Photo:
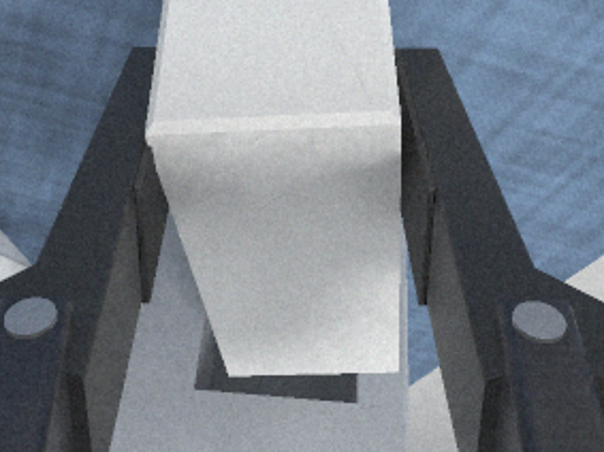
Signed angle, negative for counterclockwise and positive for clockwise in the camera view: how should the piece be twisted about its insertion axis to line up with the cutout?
5°

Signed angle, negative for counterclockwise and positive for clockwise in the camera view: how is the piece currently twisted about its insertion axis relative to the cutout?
-5°

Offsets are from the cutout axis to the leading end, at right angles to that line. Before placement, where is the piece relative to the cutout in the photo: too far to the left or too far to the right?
It's too far to the right.

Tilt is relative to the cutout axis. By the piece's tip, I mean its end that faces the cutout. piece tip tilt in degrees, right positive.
4

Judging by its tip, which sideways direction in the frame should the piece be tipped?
Left

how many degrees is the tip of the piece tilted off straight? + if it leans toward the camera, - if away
+2°

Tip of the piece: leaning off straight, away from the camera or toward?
Toward
